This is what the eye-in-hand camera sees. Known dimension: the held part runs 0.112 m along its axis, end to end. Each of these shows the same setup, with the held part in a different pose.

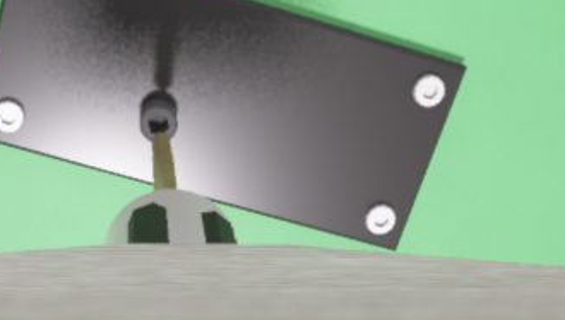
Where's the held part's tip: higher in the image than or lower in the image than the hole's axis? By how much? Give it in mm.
0.0 mm
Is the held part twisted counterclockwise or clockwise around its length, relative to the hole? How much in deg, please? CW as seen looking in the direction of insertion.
0°
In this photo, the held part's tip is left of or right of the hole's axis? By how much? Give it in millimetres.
right, 0.2 mm
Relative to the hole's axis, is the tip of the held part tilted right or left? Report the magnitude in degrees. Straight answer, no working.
0°
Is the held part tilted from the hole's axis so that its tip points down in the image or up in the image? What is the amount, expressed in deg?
0°
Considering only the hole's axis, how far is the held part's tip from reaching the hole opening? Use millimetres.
Hard to tell when looking along the axis: roughly 0 to 19 mm. A look from the side would settle it.

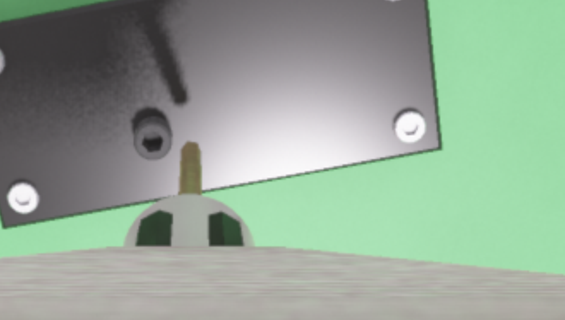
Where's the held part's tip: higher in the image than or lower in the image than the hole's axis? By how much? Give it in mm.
higher, 1.1 mm
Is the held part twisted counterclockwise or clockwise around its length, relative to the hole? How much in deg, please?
clockwise, 20°
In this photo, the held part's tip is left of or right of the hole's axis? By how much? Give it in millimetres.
right, 6.4 mm
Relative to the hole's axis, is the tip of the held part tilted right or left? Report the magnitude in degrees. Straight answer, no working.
0°
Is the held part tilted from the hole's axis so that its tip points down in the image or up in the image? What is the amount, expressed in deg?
0°
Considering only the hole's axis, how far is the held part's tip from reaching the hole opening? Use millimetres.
Hard to tell when looking along the axis: roughly 0 to 18 mm. A look from the side would settle it.

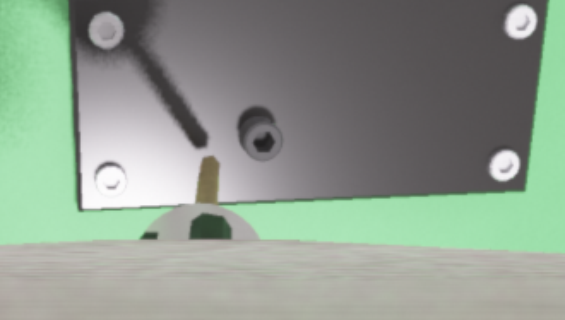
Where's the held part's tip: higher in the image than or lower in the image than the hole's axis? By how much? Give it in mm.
lower, 2.9 mm
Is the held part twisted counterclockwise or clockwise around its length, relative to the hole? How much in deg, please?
counterclockwise, 12°
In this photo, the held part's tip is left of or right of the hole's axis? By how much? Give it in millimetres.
left, 9.0 mm
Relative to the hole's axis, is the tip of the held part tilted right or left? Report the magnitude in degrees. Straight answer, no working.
right, 11°
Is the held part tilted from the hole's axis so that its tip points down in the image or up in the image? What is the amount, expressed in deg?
down, 1°
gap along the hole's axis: 1.4 mm

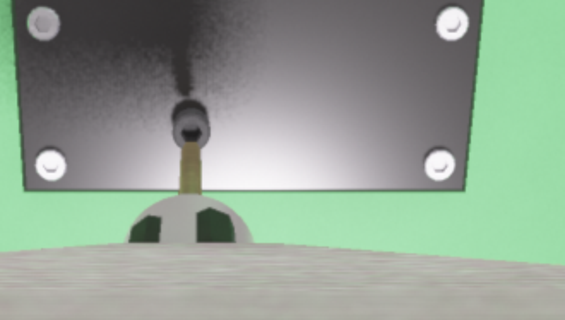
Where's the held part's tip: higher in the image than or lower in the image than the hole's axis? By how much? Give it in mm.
0.0 mm
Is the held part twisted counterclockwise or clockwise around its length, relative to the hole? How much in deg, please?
0°
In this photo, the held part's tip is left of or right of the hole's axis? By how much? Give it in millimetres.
0.0 mm
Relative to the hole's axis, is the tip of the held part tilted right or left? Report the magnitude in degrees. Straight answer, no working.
0°
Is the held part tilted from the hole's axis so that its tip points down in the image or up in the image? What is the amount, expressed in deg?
0°
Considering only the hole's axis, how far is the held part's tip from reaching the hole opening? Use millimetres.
Hard to tell when looking along the axis: roughly 0 to 20 mm. A look from the side would settle it.

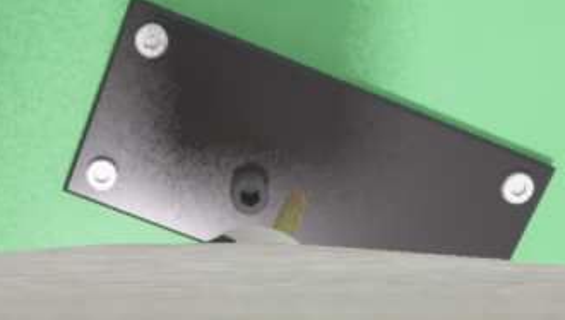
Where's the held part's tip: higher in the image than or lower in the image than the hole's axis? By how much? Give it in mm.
higher, 1.6 mm
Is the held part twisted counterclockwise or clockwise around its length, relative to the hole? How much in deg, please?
counterclockwise, 8°
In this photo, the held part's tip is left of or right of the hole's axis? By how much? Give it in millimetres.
right, 6.8 mm
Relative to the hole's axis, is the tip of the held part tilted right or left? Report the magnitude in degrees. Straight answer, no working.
right, 12°
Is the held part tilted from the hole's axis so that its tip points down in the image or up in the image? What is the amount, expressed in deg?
down, 1°
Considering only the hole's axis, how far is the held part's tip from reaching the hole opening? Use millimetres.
Hard to tell when looking along the axis: roughly 0 to 18 mm. A look from the side would settle it.

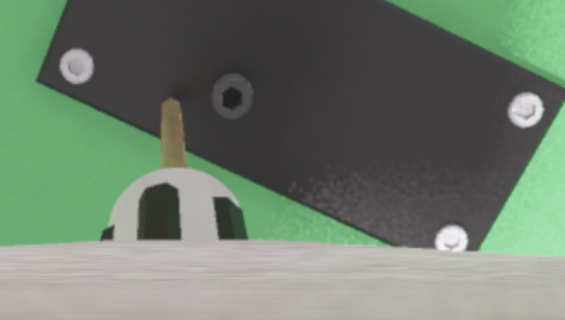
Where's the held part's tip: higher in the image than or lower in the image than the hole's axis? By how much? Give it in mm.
lower, 1.1 mm
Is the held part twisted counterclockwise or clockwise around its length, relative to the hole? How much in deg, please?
counterclockwise, 2°
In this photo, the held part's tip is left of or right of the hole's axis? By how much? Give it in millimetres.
left, 9.4 mm
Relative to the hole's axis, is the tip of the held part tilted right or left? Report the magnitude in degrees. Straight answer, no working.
left, 5°
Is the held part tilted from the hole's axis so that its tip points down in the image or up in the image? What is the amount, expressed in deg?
up, 6°
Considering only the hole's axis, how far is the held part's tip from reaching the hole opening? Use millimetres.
Hard to tell when looking along the axis: roughly 0 to 10 mm. A look from the side would settle it.

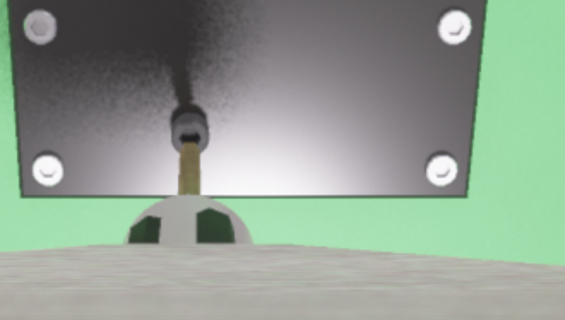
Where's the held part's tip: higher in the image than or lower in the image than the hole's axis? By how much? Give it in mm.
0.0 mm
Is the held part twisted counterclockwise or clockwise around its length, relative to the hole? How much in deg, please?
0°
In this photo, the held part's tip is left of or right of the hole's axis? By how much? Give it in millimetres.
0.0 mm
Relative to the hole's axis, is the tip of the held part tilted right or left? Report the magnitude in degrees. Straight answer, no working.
0°
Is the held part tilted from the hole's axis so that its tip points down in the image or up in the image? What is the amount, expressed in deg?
0°
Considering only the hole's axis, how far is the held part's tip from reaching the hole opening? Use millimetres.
Hard to tell when looking along the axis: roughly 0 to 17 mm. A look from the side would settle it.

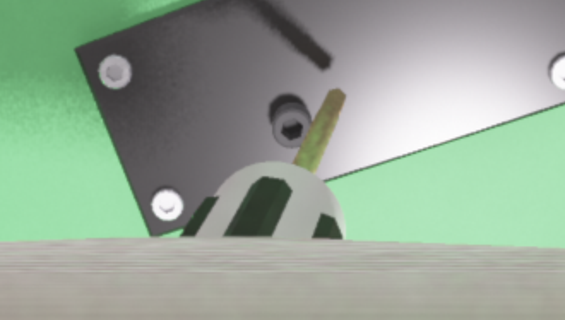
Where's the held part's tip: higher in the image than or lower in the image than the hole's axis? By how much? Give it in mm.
higher, 6.4 mm
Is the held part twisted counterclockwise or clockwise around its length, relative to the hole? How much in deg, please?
clockwise, 3°
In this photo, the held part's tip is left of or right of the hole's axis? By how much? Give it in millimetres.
right, 6.5 mm
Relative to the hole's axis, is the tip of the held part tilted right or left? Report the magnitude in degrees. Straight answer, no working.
right, 9°
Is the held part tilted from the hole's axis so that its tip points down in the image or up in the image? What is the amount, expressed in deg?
up, 3°
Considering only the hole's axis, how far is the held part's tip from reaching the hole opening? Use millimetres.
Hard to tell when looking along the axis: roughly 0 to 13 mm. A look from the side would settle it.
